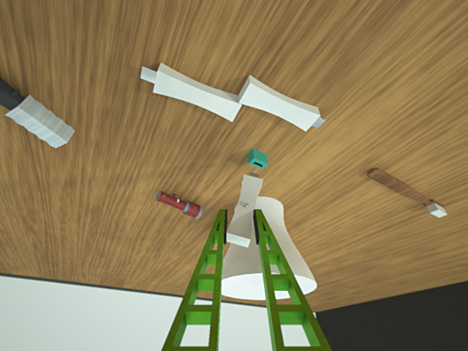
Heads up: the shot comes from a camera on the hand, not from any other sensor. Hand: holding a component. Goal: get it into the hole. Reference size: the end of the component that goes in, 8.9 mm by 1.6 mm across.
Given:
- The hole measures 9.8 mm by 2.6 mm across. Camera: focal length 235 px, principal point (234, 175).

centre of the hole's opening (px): (258, 164)
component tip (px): (254, 173)
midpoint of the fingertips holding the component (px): (240, 212)
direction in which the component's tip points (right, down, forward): [0.23, -0.65, 0.72]
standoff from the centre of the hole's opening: 10.0 mm
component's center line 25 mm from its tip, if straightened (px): (255, 197)
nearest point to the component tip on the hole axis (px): (258, 172)
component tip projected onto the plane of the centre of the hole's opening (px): (253, 165)
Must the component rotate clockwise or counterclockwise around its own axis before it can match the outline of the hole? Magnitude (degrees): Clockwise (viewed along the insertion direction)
Hard to tell from this view: somewhere between 33° clockwise and 4° counterclockwise. A closer look or another angle would help.
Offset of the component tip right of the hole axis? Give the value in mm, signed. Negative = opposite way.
-3.9
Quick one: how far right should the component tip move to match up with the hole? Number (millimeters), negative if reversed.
3.9
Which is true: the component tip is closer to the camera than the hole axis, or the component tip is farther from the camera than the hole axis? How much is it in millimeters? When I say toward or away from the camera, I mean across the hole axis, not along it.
0.8 mm farther
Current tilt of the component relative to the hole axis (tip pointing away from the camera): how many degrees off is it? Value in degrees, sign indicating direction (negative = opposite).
10
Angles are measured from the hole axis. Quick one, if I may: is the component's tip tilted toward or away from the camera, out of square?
Away
